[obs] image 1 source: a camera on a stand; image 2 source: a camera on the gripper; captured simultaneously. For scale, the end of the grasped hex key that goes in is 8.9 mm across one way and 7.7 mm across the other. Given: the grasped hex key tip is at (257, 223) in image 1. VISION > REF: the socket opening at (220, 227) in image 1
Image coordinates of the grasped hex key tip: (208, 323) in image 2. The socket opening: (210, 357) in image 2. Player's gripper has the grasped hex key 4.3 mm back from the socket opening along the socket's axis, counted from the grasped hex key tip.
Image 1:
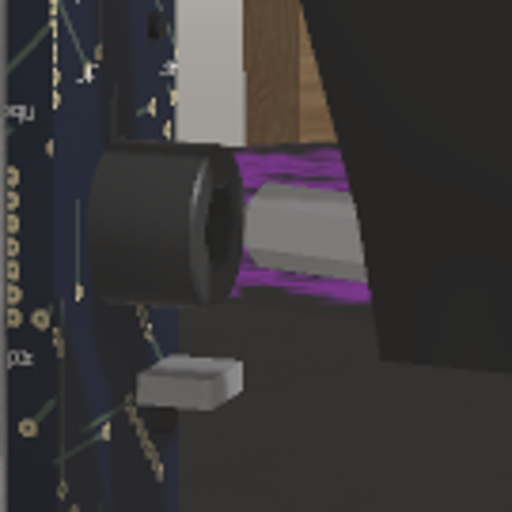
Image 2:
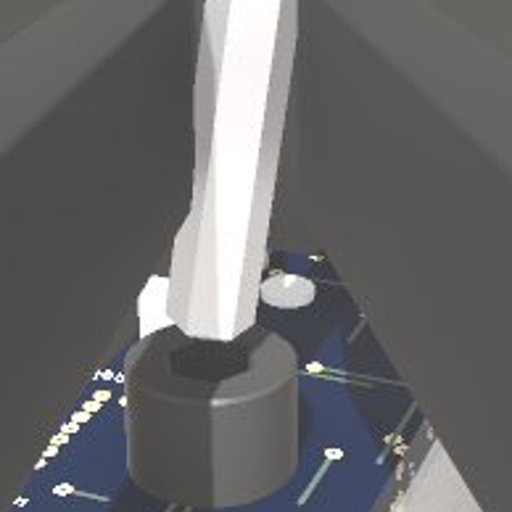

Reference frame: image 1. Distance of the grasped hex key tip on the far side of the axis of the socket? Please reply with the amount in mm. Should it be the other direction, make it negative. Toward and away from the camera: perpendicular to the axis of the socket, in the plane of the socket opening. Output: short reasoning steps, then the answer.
Image 1: leading end at (257, 223), socket at (220, 227)
Image 2: leading end at (208, 323), socket at (210, 357)
Let g be the gap along the axis, d the offset away from image 1's camera, and s the offset downward in image 1
s ≈ -0.7 mm
In image 1 it looks 3.9 mm out along the axis: 0.95 g + 0.32 d = 3.9
In image 2 it looks -0.1 mm across the axis (right is positive): -0.82 d + 0.58 s = -0.1
Solving: g = 4.2 mm, d = -0.4 mm
So: -0.4
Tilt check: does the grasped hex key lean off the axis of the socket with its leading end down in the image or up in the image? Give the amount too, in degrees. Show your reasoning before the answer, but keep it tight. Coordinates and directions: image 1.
Leading end at (257, 223)
10 mm back along its center line: (344, 235)
If it were straight, that would be at (348, 229)
The difference has a component of 6.3 px down in the image
At about 9.68 px/mm, that's 6.3 / 9.68 = 0.7 mm
Its rear end leans asin(0.7 / 10) = 4° that way, so its leading end points up in the image
So: up, 4°
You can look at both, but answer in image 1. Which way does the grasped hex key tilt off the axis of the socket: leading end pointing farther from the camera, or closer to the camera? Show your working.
If it were straight, the grasped hex key would be seen about 72° from end-on
It's seen about 65° from end-on
Its rear end leans 72 - 65 = 7° closer to the camera, so its leading end points farther from the camera
So: farther
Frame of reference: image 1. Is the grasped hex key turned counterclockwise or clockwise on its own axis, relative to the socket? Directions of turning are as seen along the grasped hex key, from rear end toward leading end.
counterclockwise
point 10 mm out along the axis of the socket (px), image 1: (310, 233)
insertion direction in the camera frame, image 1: [-0.92, 0.00, 0.38]
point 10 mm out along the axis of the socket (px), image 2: (208, 267)
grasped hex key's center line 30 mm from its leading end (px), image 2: (248, 39)
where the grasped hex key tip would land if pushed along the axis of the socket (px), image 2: (209, 361)
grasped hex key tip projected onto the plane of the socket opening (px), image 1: (219, 220)
